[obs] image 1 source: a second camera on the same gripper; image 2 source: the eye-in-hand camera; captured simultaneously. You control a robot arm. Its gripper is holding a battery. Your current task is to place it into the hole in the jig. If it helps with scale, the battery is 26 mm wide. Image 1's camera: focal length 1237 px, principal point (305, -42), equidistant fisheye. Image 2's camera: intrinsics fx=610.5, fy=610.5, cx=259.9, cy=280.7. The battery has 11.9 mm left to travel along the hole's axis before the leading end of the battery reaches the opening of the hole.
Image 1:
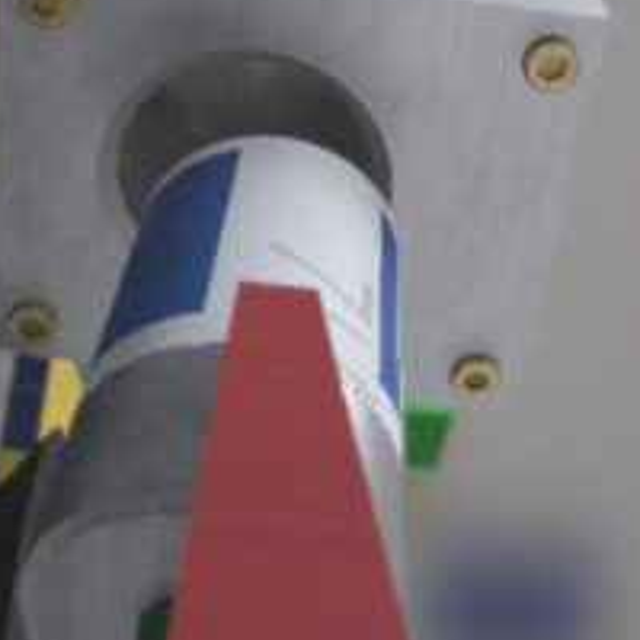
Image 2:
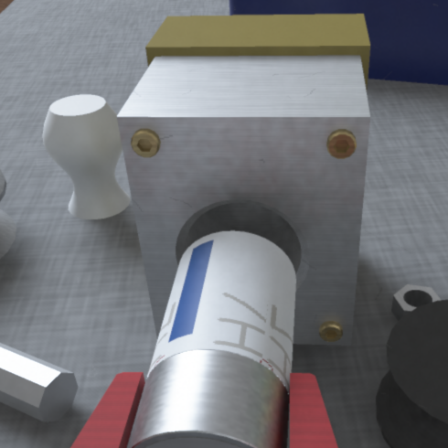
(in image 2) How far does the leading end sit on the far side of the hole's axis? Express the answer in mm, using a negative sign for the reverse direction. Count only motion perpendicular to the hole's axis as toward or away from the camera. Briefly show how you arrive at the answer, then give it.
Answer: Image 2: leading end at (237, 277), hole at (242, 258)
Image 1: leading end at (268, 250), hole at (243, 185)
Let g be the gap along the axis, d the offset away from image 2's camera, and s the offset to the right in image 2
s ≈ -0.4 mm
In image 2 it looks 4.5 mm out along the axis: 0.59 g + 0.81 d = 4.5
In image 1 it looks 3.2 mm across the axis (right is positive): -0.98 d - 0.19 s = 3.2
Solving: g = 12.0 mm, d = -3.2 mm
=> -3.2

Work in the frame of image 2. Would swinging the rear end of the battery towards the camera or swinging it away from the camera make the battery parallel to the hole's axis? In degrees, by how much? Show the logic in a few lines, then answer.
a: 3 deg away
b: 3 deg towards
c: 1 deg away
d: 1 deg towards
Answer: If it were straight, the battery would be seen about 38° from end-on
It's seen about 41° from end-on
Its rear end leans 41 - 38 = 3° away from the camera, so its leading end points towards the camera
=> b

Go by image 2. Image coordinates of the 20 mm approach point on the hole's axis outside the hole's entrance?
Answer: (233, 312)

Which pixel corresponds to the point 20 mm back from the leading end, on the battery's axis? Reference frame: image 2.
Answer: (226, 343)

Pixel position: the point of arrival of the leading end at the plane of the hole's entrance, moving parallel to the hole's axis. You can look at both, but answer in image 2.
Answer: (242, 246)

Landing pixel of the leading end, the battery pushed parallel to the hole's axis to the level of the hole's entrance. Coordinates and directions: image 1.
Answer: (273, 191)

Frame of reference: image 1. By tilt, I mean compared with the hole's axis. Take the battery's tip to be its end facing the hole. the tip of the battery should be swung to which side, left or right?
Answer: left

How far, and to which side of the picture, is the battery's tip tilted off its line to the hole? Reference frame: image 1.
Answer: 3° to the right
